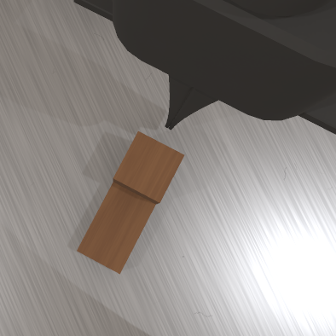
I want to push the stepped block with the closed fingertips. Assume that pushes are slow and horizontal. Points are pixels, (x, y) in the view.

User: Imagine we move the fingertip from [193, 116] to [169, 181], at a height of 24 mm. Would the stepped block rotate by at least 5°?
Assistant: Yes.
